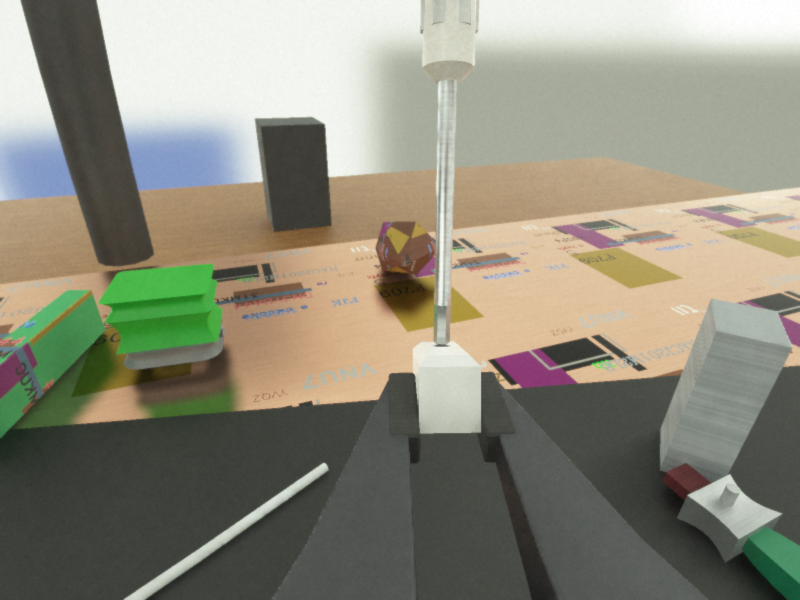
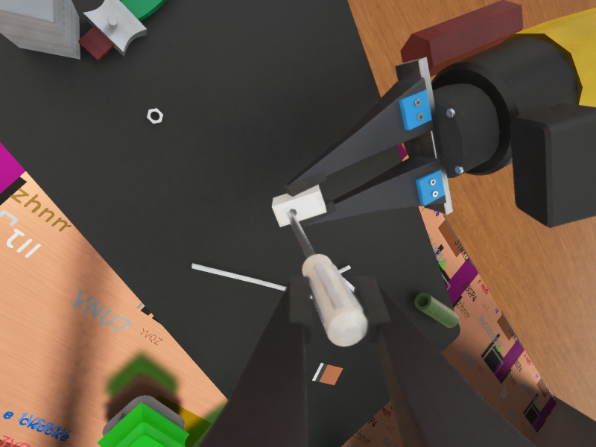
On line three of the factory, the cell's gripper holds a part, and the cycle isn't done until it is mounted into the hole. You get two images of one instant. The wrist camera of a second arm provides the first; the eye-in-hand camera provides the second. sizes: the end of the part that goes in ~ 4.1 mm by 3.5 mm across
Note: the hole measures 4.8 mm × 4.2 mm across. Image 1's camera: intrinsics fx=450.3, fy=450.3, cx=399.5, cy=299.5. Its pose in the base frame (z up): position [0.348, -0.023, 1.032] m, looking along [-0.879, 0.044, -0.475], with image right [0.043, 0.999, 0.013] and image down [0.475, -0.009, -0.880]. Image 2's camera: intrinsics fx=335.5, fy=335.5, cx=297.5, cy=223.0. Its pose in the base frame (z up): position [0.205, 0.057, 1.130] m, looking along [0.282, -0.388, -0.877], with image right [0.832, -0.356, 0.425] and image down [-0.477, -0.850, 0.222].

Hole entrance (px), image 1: (441, 345)
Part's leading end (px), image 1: (441, 343)
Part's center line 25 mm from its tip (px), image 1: (443, 242)
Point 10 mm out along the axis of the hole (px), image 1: (441, 305)
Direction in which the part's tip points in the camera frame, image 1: [0.00, 0.98, 0.22]
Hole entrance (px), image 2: (292, 212)
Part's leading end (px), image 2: (289, 213)
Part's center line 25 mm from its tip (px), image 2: (298, 230)
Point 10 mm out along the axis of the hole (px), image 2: (292, 220)
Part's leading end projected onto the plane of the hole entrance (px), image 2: (289, 213)
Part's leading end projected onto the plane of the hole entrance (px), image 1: (441, 344)
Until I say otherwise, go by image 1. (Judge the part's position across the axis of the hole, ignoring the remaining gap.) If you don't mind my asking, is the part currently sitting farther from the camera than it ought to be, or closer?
farther
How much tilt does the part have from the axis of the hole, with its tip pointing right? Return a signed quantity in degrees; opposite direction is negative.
-2
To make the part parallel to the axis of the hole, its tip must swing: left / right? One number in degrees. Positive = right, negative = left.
2
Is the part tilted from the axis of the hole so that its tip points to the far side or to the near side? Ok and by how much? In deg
11° to the far side
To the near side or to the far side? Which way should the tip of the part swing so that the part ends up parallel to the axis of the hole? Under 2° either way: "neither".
Near side
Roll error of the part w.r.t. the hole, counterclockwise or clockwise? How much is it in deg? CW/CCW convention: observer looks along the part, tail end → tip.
Can't tell exactly from this view: probably between 24° clockwise and 5° counterclockwise. A closer look or another angle would help.
